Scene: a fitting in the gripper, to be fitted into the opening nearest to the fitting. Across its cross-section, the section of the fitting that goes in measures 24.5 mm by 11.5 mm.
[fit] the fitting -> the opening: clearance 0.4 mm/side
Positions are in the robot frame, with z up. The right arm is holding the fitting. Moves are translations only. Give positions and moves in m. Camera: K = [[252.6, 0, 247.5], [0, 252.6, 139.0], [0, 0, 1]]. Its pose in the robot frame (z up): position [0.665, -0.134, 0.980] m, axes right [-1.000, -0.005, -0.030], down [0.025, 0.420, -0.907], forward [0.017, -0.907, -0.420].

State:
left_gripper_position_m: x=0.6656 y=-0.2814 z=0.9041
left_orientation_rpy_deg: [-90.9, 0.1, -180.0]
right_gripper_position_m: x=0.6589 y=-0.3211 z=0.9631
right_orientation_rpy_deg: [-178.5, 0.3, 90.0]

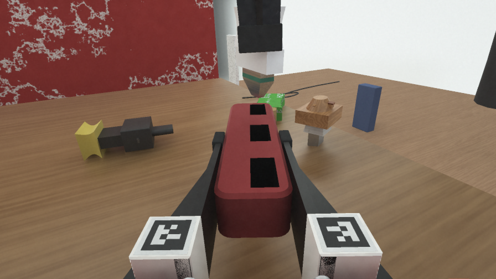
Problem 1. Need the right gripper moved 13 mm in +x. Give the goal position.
x=0.6719 y=-0.3211 z=0.9631
